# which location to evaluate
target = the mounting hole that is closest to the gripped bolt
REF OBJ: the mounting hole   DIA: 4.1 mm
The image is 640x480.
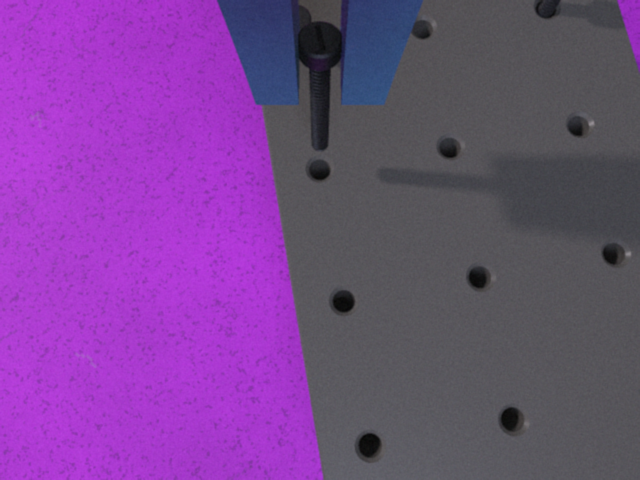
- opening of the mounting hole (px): (319, 168)
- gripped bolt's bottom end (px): (320, 144)
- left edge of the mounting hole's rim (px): (309, 169)
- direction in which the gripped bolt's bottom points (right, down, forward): [0.00, 0.33, 0.94]
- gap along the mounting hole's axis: 0.91 cm
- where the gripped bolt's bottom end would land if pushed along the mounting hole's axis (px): (320, 162)
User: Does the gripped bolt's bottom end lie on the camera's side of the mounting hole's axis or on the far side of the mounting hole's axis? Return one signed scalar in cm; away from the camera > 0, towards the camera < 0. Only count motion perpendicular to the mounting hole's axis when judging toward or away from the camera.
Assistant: +0.13
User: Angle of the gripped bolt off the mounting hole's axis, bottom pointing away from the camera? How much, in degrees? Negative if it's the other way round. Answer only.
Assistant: -9
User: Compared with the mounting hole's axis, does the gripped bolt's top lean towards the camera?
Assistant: no
